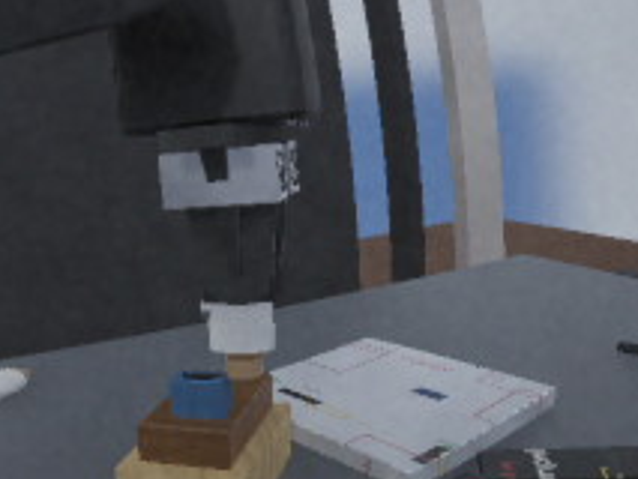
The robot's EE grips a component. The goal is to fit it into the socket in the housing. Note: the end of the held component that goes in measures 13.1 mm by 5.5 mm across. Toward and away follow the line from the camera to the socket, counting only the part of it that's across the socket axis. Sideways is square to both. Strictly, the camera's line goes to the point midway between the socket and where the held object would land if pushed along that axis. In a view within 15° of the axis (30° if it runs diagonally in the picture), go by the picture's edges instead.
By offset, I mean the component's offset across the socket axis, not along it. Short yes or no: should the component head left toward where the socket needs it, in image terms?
Yes
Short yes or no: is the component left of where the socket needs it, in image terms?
No
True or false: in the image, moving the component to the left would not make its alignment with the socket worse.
True
